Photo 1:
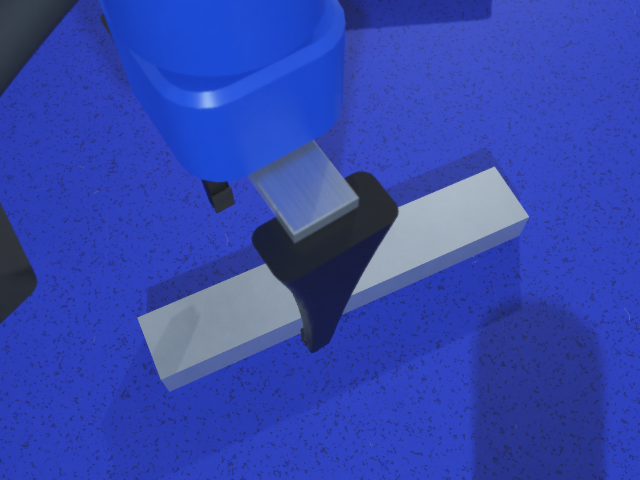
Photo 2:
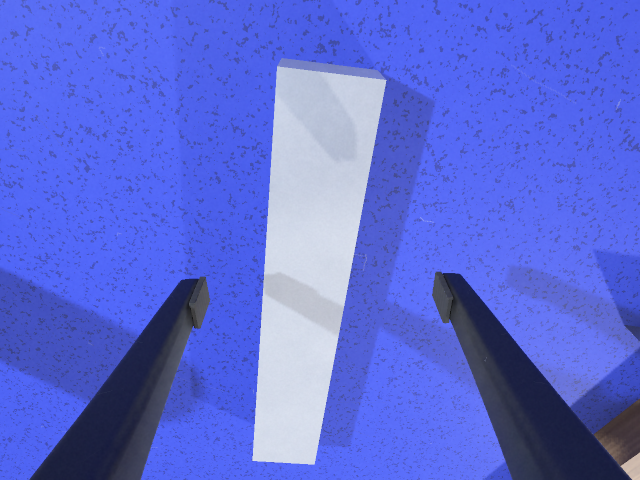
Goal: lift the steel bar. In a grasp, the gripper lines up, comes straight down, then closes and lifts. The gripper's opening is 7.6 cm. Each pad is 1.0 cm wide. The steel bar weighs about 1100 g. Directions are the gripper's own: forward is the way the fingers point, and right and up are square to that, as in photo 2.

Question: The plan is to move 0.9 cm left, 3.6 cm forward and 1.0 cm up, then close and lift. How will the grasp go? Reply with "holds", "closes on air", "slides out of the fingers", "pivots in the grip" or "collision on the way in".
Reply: pivots in the grip

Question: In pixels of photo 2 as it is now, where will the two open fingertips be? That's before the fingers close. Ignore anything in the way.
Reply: (202, 213) and (391, 209)
